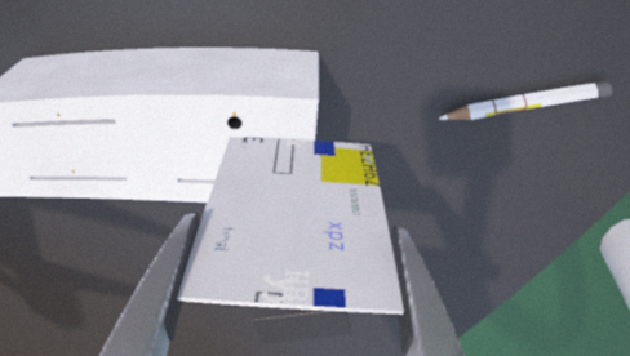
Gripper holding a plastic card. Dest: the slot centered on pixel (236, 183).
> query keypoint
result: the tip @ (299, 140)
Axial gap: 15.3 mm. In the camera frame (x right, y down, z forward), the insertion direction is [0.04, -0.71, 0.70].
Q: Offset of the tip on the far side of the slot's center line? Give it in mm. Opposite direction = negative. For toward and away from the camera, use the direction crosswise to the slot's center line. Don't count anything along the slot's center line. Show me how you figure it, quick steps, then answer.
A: Tip at (299, 140), slot at (236, 183)
Gap along the axis ≈ 15.3 mm
Pushed straight in, it lands at (301, 122)
Its miss has a component of 70.9 px to the near side
Scale that way ≈ 1.96 px/mm
Offset = 70.9 / 1.96 = 36.2 mm
Final answer: -36.2
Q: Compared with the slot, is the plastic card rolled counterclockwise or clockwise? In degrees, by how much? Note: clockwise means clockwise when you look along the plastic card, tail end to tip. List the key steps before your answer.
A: Across its tip, its midline runs from (233, 137) to (366, 145)
Matched to the slot, that would run from (233, 137) to (366, 145)
So it's rolled about 0°
Final answer: 0°
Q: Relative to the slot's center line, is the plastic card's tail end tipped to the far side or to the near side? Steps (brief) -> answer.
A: If it were straight, the plastic card would be seen about 30° from end-on
It's seen about 26° from end-on
Its tail end leans 30 - 26 = 4° to the near side, so its tip points to the far side
Final answer: near side
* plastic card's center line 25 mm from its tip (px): (298, 173)
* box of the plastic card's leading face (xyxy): [233, 136, 366, 146]
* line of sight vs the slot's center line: 36°
